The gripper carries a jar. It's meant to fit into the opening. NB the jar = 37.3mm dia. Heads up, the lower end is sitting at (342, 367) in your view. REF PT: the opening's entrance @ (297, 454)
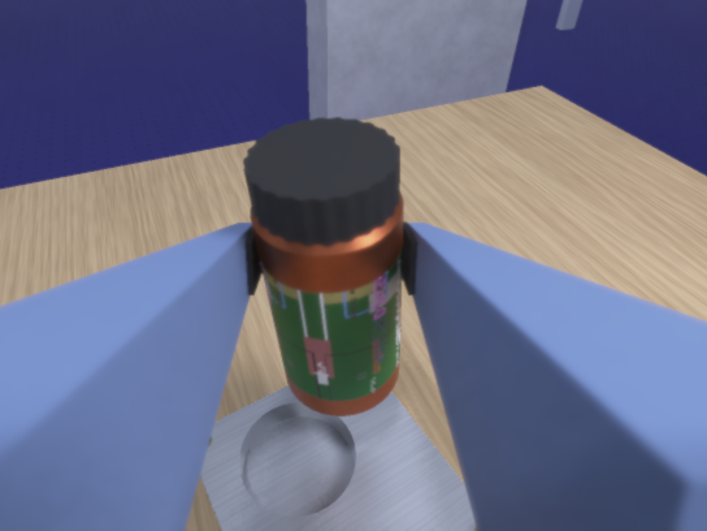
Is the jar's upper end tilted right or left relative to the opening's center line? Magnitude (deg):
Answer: 4° left
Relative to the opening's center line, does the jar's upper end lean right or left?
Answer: left
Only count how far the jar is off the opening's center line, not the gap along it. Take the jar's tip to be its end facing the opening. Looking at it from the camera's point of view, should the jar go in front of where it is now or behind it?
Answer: front
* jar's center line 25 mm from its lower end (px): (337, 317)
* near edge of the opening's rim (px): (297, 516)
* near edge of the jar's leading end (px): (345, 413)
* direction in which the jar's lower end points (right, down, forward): [0.07, 0.77, 0.64]
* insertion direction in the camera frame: [0.00, 0.77, 0.63]
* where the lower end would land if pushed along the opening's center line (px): (340, 432)
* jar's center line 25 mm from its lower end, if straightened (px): (343, 316)
